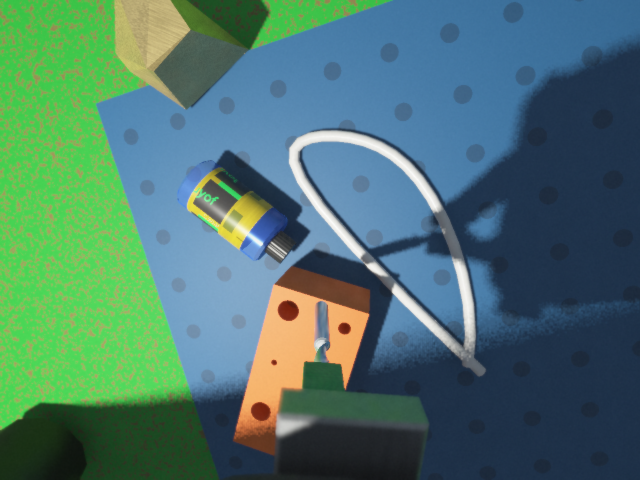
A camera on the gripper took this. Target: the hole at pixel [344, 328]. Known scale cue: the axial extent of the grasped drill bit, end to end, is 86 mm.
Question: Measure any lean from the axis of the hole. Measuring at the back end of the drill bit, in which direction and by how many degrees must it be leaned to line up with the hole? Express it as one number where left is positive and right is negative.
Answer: +9.2°

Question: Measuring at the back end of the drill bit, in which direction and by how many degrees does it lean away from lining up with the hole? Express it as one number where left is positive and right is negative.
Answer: -9.2°

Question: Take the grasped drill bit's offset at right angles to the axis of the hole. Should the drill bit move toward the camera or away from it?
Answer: away

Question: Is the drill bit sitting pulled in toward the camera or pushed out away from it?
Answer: Pulled in toward the camera, 13 mm.

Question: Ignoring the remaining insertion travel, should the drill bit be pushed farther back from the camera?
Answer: Yes.

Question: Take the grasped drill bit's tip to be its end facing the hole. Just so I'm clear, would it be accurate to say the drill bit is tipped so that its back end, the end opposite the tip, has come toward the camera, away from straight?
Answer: No

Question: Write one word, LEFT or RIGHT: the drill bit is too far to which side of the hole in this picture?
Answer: LEFT
